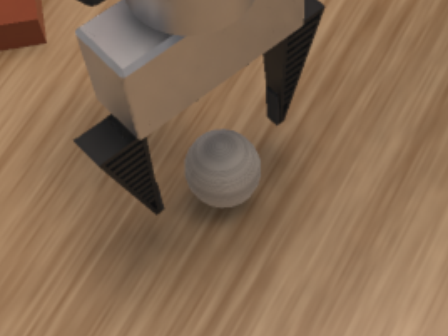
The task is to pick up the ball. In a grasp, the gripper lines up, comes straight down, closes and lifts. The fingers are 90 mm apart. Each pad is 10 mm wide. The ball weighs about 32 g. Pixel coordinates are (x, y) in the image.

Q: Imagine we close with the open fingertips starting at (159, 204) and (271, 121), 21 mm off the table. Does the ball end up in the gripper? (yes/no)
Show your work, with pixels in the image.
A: Way in: clear.
The fingers overlap it by 25 mm from their tips.
Width at the pads: 46 mm
Once gripped, the pads press on it head-on.
Weight: about 32 g
Center of mass: (222, 168), 7 mm horizontally from the middle of where it's gripped
The pads can hold that.
Answer: yes
